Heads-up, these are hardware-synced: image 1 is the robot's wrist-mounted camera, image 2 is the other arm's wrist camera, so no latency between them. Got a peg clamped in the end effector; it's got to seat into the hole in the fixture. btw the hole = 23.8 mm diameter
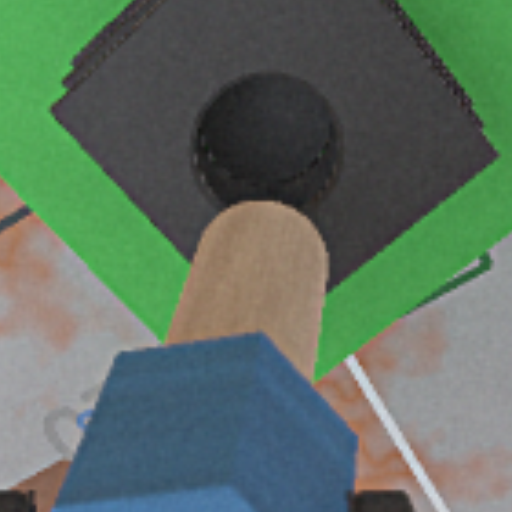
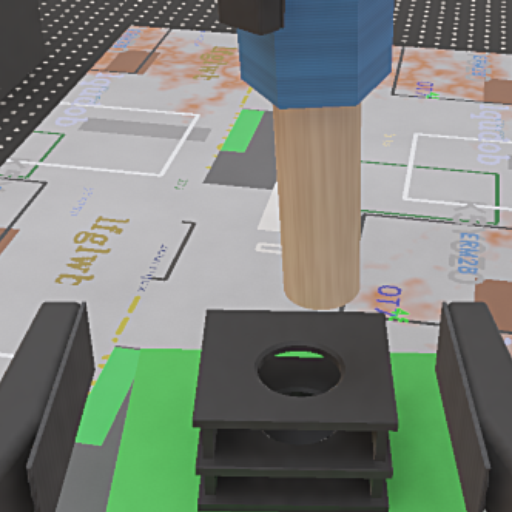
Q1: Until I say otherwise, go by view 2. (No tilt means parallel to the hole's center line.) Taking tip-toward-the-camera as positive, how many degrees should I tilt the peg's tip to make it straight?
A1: 5 degrees
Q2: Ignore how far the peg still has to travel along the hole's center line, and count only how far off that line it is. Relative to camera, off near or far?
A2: Near
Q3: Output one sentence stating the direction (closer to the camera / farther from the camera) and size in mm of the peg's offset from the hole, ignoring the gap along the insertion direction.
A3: The peg is 5.4 mm closer to the camera.
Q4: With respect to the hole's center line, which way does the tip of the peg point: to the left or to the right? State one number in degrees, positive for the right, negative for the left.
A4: 3
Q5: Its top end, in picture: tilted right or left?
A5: left
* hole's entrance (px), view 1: x=266, y=152
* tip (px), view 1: x=261, y=265
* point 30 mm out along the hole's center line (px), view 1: x=268, y=214
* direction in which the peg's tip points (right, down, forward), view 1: [0.12, -0.57, 0.81]
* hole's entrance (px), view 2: x=299, y=367
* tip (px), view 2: x=321, y=286
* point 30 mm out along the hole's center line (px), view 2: x=302, y=277
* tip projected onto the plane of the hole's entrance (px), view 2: x=317, y=380
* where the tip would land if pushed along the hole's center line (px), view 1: x=260, y=196
